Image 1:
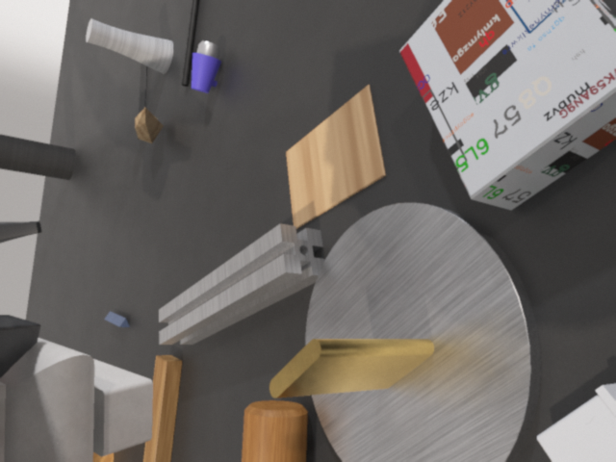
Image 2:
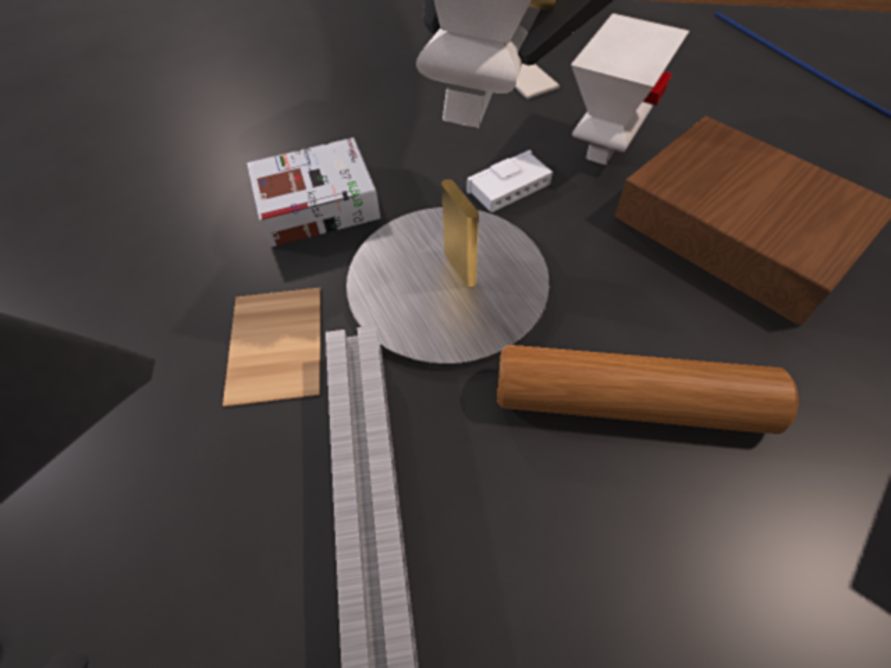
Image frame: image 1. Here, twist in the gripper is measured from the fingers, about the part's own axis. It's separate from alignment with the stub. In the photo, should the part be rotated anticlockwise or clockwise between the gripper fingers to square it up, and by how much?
It should be rotated 24° clockwise between the fingers.

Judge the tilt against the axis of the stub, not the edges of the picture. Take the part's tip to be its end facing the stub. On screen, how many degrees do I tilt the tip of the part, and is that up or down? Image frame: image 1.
9°, down

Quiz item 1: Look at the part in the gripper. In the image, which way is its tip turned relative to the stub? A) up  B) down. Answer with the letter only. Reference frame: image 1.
A

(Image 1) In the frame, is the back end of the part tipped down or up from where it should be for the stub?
down

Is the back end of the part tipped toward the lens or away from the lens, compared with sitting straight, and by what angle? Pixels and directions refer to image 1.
Toward the lens, 12°

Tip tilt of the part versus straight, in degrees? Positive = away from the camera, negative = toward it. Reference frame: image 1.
+12°

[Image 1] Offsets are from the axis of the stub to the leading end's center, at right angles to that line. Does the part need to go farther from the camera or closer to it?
Closer to the camera, by 5 mm.

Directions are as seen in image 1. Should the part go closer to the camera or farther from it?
Closer

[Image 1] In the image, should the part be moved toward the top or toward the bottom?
Top

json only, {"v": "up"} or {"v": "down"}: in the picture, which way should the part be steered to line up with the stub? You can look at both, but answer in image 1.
{"v": "up"}

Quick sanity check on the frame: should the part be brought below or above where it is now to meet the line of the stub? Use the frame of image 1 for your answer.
Above

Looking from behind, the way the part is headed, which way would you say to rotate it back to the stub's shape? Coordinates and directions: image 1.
Counterclockwise.

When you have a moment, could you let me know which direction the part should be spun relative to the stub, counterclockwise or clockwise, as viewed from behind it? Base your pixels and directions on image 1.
Counterclockwise

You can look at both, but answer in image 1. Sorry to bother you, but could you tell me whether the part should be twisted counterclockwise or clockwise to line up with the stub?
Counterclockwise
